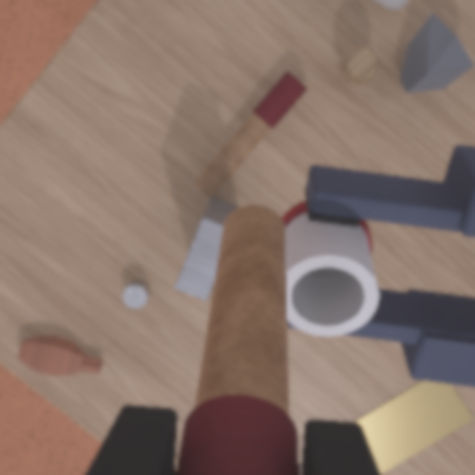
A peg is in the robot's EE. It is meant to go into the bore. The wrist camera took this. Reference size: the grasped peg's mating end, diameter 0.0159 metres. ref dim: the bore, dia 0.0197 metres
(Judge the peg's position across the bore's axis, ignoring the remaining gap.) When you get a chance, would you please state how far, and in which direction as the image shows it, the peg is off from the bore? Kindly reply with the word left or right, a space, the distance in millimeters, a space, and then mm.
left 19.2 mm

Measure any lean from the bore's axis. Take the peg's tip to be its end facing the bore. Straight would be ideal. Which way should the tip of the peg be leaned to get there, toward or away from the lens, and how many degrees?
Away from the lens, 2°

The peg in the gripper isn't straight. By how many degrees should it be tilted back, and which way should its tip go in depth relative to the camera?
2°, tip away from the camera

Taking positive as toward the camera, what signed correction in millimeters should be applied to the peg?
-21.7 mm

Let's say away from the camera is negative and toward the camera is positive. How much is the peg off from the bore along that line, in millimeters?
+21.7 mm
